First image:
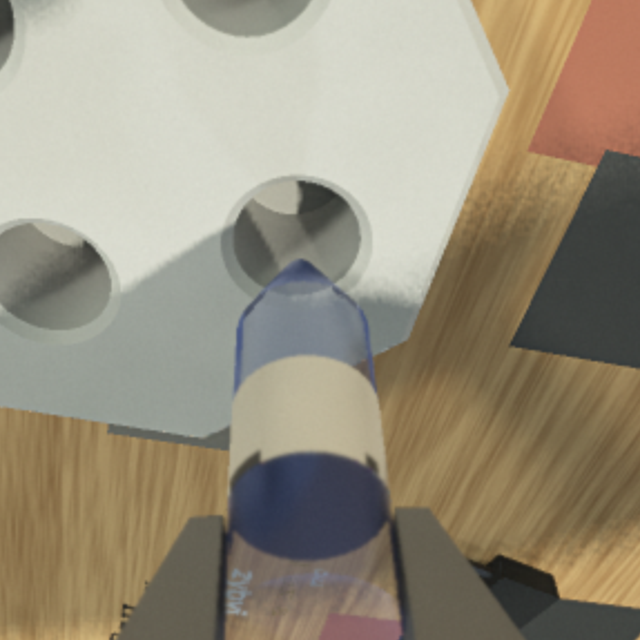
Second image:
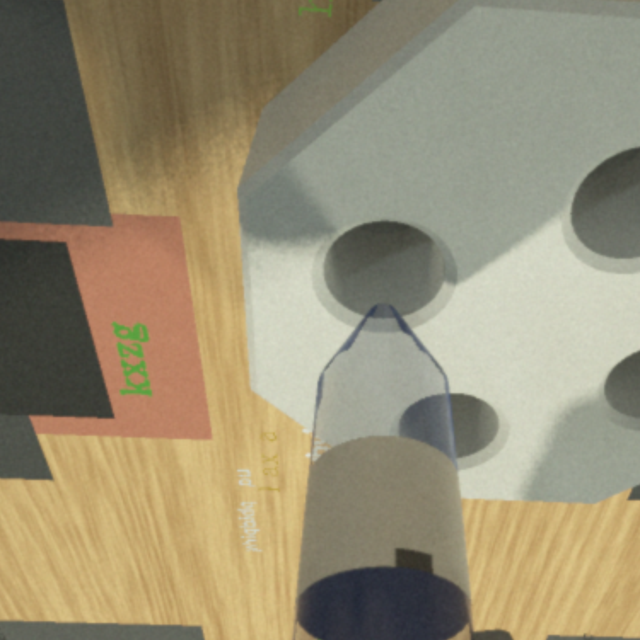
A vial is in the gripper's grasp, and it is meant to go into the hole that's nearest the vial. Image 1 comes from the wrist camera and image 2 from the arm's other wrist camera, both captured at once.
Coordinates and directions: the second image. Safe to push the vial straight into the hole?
Yes. It's lined up and straight, so slide it straight in.
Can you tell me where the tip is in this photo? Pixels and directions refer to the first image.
x=300, y=272
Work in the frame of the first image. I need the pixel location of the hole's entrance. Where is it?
x=297, y=247
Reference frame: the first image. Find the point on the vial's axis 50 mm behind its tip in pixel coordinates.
x=308, y=498
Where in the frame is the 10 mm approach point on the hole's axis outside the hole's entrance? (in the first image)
x=298, y=279
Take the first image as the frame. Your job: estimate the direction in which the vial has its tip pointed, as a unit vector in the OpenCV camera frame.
[-0.01, -0.72, 0.69]
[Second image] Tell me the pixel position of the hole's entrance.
x=384, y=278
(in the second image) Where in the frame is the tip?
x=383, y=314
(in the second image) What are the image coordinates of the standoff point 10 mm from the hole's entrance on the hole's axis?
x=384, y=315
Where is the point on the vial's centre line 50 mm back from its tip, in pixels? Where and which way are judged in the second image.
x=383, y=597
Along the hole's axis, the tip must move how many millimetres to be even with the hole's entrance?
9 mm
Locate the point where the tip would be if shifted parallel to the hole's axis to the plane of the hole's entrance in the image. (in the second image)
x=383, y=282
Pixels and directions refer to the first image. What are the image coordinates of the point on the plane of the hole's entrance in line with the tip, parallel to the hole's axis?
x=299, y=243
